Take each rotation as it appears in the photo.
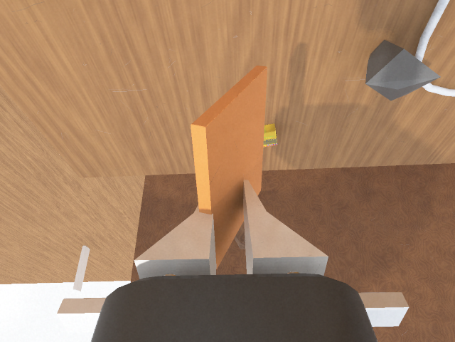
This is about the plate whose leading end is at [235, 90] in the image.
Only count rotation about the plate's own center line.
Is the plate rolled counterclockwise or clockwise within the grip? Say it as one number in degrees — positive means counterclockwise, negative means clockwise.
-24
